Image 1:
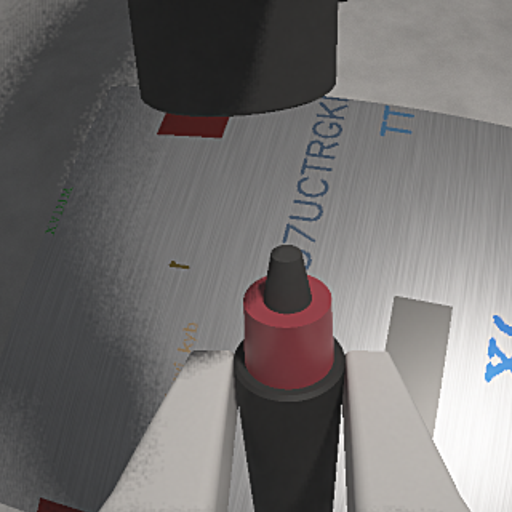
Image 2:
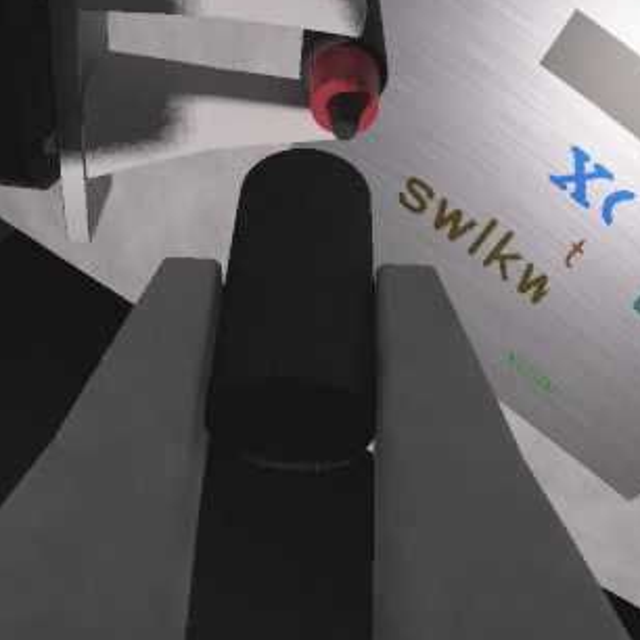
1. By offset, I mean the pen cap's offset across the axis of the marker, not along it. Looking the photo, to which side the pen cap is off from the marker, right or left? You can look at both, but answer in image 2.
Left
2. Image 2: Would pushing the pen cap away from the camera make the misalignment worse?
No
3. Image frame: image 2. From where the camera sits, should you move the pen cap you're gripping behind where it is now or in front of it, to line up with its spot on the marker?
Behind
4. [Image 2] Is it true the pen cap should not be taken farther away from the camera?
No
